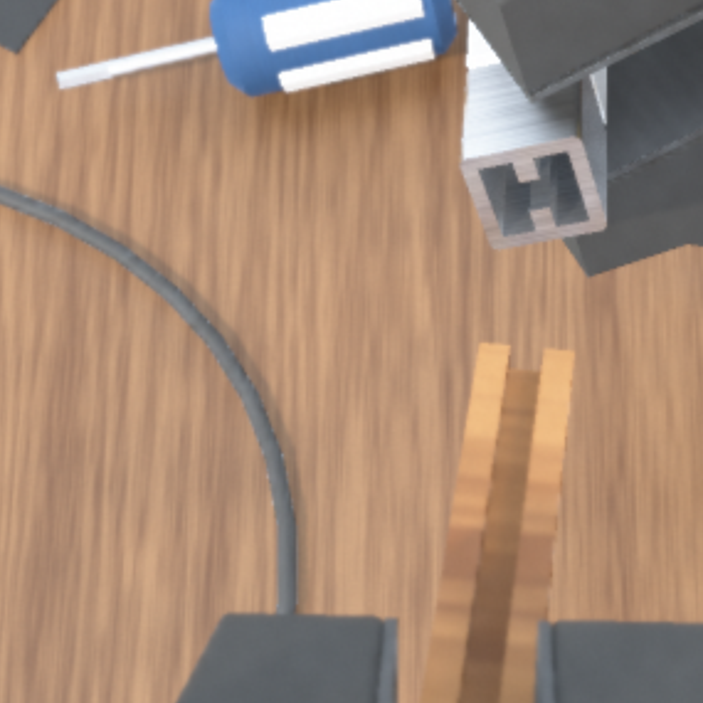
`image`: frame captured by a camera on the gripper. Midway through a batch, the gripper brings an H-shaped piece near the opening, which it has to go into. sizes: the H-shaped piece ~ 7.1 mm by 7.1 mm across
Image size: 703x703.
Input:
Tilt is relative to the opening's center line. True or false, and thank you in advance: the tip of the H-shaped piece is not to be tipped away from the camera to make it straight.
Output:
True
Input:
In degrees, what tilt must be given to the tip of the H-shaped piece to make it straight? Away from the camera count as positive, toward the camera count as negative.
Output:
-5.1°
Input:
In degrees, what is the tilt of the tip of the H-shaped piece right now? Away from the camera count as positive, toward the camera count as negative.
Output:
+5.1°
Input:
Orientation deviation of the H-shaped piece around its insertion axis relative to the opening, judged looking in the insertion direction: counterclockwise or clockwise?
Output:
clockwise
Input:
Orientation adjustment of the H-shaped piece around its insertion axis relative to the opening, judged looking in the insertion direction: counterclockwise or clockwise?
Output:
counterclockwise
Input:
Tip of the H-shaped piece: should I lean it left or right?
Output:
Left.
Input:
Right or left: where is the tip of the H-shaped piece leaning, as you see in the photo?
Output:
right
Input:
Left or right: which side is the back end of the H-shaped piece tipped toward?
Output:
Left
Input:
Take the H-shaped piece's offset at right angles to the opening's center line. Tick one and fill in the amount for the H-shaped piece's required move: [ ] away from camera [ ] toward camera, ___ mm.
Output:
Away from camera, 2.6 mm
